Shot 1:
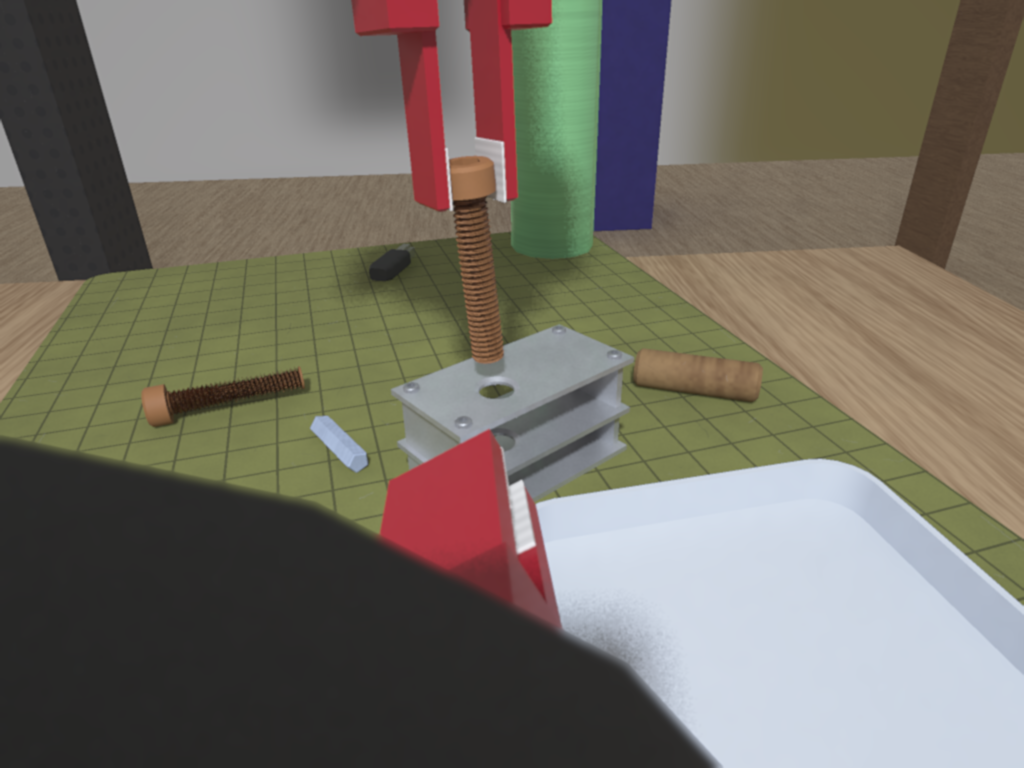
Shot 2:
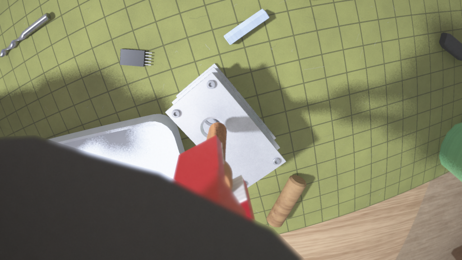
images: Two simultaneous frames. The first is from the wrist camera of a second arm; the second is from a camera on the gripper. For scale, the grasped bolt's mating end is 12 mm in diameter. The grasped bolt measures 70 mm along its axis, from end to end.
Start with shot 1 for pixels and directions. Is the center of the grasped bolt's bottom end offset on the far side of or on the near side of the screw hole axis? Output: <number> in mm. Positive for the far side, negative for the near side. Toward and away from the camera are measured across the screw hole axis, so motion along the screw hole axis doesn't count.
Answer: 4.3
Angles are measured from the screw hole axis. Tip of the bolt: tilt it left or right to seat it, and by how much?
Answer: Left by 4°
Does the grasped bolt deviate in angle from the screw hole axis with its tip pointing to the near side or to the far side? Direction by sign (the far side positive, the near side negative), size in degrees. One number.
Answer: 1
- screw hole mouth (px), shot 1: (496, 387)
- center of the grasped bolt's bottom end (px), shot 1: (488, 356)
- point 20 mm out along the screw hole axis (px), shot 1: (495, 338)
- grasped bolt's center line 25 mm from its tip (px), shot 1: (480, 293)
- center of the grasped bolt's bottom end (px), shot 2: (217, 130)
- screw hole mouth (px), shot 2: (212, 128)
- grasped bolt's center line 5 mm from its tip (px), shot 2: (217, 133)
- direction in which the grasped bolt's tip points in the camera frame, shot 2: [0.00, -0.31, 0.95]
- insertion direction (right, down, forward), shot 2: [-0.03, -0.39, 0.92]
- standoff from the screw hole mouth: 10.8 mm
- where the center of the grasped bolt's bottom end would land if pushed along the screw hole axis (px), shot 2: (218, 124)
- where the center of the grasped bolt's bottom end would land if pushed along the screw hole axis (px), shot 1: (489, 382)
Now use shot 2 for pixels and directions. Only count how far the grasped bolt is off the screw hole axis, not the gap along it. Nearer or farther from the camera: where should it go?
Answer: farther
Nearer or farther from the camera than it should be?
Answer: nearer
